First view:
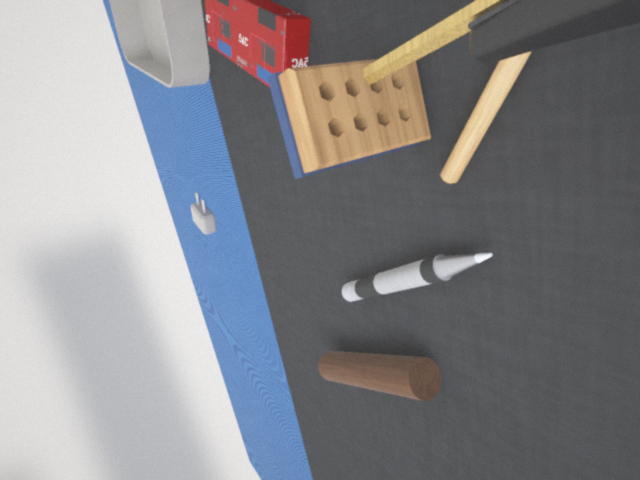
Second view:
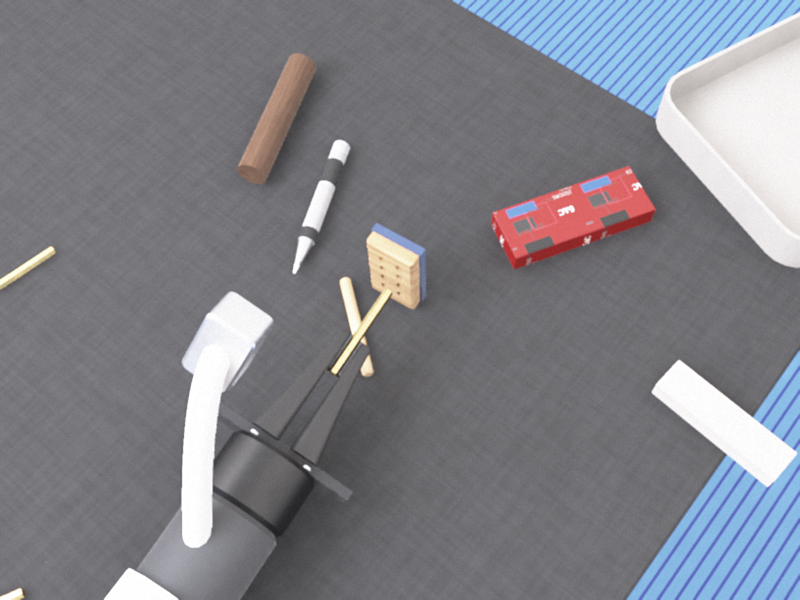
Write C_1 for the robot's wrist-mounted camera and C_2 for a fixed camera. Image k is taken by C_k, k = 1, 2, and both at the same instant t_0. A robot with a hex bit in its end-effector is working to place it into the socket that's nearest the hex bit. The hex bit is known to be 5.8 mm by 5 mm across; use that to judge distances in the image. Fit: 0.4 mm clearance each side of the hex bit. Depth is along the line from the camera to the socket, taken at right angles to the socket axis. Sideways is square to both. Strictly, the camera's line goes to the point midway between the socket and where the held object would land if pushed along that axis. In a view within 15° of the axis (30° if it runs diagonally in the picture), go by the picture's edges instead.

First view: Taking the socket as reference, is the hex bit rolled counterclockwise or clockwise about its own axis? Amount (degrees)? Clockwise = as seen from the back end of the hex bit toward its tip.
18.5 degrees clockwise
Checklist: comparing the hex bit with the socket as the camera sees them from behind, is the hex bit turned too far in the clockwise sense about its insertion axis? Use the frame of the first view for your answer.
Yes
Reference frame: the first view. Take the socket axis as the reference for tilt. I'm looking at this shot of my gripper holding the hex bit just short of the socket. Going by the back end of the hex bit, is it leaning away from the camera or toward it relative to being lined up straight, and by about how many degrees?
Away from the camera, 1.7°
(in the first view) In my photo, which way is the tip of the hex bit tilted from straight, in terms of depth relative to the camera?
Toward the camera
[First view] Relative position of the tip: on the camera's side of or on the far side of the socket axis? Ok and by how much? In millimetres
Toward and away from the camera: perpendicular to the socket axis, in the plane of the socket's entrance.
3 mm to the camera's side
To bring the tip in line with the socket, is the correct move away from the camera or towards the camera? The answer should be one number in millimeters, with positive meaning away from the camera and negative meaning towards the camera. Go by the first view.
3
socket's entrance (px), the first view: [352, 87]
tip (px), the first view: [369, 75]
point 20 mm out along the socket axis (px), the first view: [393, 65]
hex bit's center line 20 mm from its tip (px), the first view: [418, 47]
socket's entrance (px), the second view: [399, 278]
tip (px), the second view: [389, 290]
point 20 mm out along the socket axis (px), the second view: [382, 302]
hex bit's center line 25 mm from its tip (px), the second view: [366, 323]
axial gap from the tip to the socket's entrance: 12 mm
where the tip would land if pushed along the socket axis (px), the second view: [399, 275]
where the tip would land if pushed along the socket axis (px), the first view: [346, 88]
